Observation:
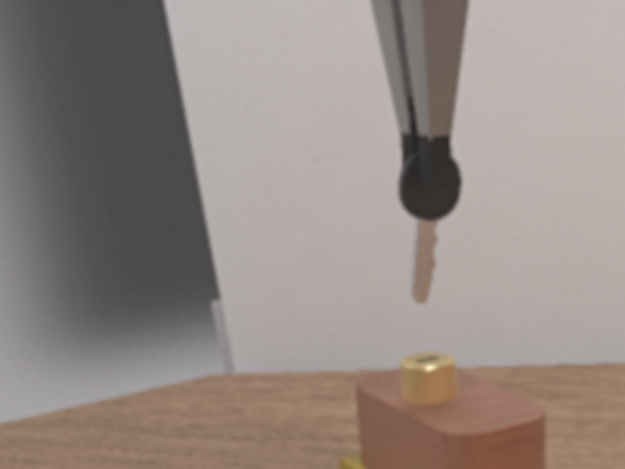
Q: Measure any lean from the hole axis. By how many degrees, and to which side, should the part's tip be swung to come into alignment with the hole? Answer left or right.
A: 7 degrees, right
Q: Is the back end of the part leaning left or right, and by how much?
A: Right, 7°
